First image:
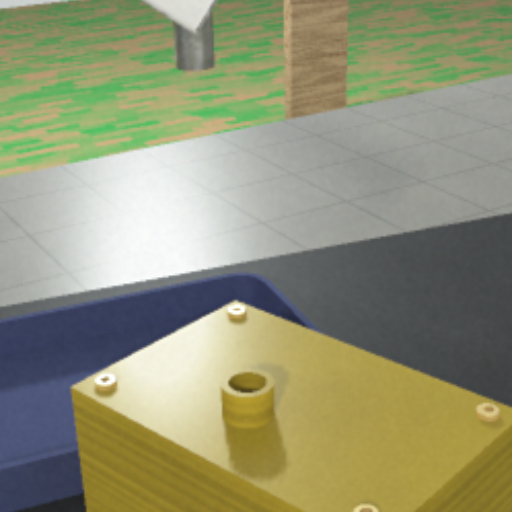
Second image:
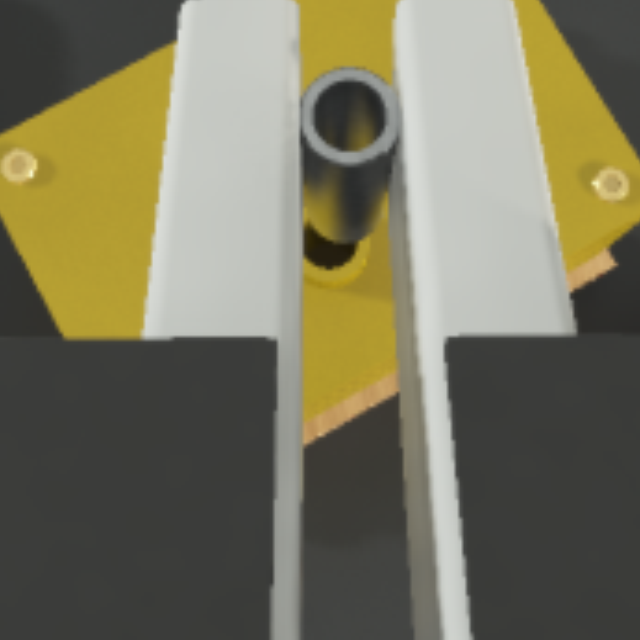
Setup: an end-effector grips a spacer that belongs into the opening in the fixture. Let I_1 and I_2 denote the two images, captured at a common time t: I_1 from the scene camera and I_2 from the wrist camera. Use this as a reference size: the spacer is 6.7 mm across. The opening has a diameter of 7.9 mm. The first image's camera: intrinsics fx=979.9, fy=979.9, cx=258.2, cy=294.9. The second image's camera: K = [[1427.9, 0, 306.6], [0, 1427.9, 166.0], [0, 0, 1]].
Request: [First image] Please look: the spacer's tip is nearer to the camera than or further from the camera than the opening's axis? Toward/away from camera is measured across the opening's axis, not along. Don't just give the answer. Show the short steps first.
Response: Tip at (195, 66), opening at (247, 382)
Gap along the axis ≈ 65.9 mm
Pushed straight in, it lands at (212, 392)
Its miss has a component of 8.3 px nearer to the camera
Scale that way ≈ 2.62 px/mm
Offset = 8.3 / 2.62 = 3.2 mm
Answer: Nearer
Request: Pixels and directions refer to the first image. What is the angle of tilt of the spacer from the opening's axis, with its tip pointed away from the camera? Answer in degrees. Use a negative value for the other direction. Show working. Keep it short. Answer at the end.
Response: Tip at (195, 66)
10 mm back along its center line: (192, 6)
If it were straight, that would be at (192, 6)
The difference has a component of 0.1 px further from the camera
At about 1.11 px/mm, that's 0.1 / 1.11 = 0.1 mm
Its top leans asin(0.1 / 10) = 1° that way, so its tip points nearer to the camera
Answer: -1
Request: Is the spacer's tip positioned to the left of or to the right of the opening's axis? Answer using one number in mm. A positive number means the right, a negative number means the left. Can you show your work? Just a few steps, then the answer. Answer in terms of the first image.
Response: Tip at (195, 66), opening at (247, 382)
Gap along the axis ≈ 65.9 mm
Pushed straight in, it lands at (212, 392)
Its miss has a component of 35.6 px to the left
Scale that way ≈ 4.92 px/mm
Offset = 35.6 / 4.92 = 7.2 mm
Answer: -7.2
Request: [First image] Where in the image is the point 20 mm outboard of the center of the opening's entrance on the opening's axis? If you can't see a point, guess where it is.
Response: (244, 295)
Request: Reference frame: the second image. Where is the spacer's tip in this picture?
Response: (345, 204)
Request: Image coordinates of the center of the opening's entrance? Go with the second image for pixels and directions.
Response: (328, 239)
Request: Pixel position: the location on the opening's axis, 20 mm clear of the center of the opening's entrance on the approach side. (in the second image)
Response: (329, 212)
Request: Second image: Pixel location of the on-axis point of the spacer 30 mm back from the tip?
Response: (349, 118)
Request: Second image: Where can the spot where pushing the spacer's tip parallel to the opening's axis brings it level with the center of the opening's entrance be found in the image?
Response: (336, 298)
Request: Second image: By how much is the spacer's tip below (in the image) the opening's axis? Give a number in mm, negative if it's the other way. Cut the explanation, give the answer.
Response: 7.8
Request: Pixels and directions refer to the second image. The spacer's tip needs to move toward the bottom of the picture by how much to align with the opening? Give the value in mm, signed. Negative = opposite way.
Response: -7.8
